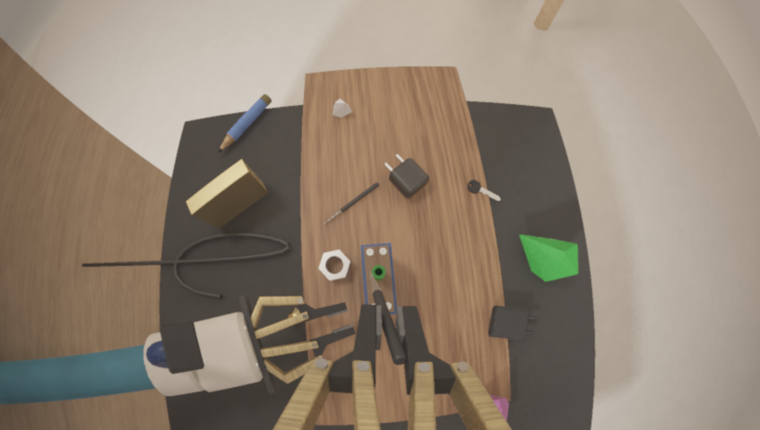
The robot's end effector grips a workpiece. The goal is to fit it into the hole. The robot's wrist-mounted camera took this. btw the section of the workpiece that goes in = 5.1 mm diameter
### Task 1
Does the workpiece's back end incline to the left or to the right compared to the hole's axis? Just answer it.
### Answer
Right
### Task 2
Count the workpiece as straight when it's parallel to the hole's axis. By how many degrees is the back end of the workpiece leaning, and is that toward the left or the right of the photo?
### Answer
8.6°, toward the right.
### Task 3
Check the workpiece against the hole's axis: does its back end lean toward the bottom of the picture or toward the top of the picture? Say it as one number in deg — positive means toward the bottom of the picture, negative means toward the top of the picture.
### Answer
28.8
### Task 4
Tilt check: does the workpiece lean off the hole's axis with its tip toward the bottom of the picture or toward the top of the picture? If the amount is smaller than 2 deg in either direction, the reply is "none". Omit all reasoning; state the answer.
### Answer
Up
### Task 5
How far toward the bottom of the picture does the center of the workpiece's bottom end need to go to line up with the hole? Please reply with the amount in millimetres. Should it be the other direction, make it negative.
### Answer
-3
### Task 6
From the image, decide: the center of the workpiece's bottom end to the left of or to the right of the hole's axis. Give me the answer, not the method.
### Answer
Left
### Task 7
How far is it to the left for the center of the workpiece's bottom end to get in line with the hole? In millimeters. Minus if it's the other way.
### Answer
-6
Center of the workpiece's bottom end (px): (370, 271)
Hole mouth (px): (378, 271)
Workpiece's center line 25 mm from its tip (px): (375, 289)
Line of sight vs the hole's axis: 4.9 deg
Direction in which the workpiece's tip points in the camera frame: [-0.16, -0.23, 0.96]
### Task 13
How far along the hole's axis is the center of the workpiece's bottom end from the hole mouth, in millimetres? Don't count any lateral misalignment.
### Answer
Hard to tell from nearly end-on: roughly 31 to 56 mm. A look from the side would settle it.
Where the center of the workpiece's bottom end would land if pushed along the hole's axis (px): (370, 275)
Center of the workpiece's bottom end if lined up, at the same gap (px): (379, 266)
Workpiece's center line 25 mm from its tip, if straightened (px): (369, 267)
